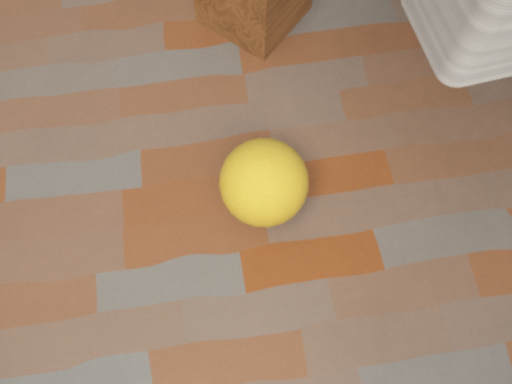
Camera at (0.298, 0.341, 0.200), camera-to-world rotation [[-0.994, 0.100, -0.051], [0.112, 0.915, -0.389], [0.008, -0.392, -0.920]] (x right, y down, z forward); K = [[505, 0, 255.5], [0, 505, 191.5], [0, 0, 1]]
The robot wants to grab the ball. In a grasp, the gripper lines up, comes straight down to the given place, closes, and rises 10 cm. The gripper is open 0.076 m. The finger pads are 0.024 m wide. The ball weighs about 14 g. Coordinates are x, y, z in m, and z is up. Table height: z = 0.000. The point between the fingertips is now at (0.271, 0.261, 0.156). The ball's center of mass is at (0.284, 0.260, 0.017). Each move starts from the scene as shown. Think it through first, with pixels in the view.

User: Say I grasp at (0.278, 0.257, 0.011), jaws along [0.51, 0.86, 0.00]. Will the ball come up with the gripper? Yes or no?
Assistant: Open fingertips: (238, 262) and (312, 108)
Their height above the table: 0.011 m
Way in: clear.
The fingers overlap it by 0.024 m from their tips.
Width at the pads: 0.034 m
Once gripped, the pads press on it head-on.
Weight: about 14 g
Center of mass: (263, 182), 0.004 m horizontally from the middle of where it's gripped
The pads can hold that.
Answer: Yes

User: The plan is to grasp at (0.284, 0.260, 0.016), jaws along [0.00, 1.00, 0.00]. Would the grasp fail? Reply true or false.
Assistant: Open fingertips: (253, 102) and (276, 277)
Their height above the table: 0.016 m
Way in: clear.
The fingers overlap it by 0.020 m from their tips.
Width at the pads: 0.034 m
Once gripped, the pads press on it head-on.
Weight: about 14 g
Center of mass: (263, 182), 0.000 m horizontally from the middle of where it's gripped
The pads can hold that.
Answer: false
